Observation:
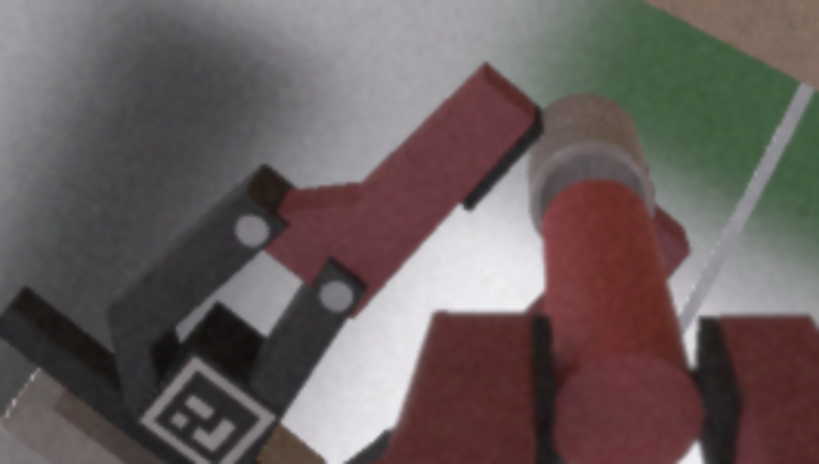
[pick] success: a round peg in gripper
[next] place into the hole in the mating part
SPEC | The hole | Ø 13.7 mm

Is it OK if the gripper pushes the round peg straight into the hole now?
Yes. It's lined up and straight, so push it straight in.
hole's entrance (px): [592, 204]
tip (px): [597, 231]
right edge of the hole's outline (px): [645, 195]
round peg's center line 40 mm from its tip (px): [622, 390]
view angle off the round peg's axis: 22 degrees
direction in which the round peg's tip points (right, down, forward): [0.06, -0.32, 0.95]
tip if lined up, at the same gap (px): [597, 231]
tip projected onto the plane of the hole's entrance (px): [592, 204]
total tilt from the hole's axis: 0 degrees
